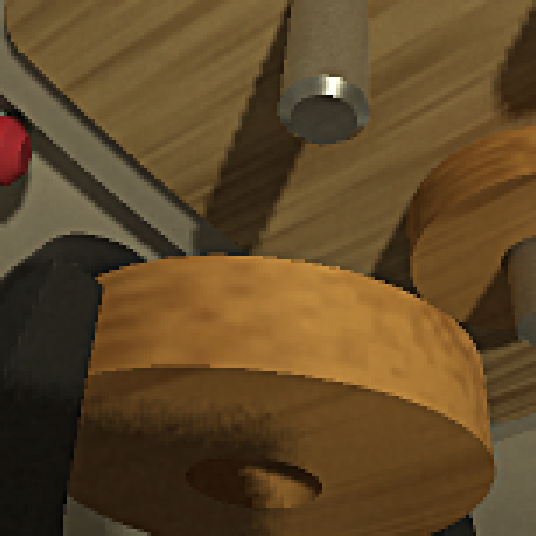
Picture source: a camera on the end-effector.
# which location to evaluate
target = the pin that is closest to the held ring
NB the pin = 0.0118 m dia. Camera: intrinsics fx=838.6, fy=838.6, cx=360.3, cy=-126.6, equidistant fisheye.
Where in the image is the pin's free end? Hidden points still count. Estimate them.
(323, 119)
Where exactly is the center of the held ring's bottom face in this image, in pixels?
(262, 385)
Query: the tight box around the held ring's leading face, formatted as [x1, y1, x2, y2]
[47, 253, 481, 472]
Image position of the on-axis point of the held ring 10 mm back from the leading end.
(255, 466)
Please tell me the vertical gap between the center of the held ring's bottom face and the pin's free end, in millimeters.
33.5
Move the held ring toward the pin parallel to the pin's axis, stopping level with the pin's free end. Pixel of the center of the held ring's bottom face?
(283, 173)
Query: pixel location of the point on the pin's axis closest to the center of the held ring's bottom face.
(312, 338)
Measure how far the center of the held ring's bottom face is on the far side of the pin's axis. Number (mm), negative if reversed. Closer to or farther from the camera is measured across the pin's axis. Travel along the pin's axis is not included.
10.2
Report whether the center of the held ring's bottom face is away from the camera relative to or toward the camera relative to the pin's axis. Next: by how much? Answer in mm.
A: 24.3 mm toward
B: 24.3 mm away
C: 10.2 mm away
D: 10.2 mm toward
C
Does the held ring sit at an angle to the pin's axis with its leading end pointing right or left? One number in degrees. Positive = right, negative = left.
0
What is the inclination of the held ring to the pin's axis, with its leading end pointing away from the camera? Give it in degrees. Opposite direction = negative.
0
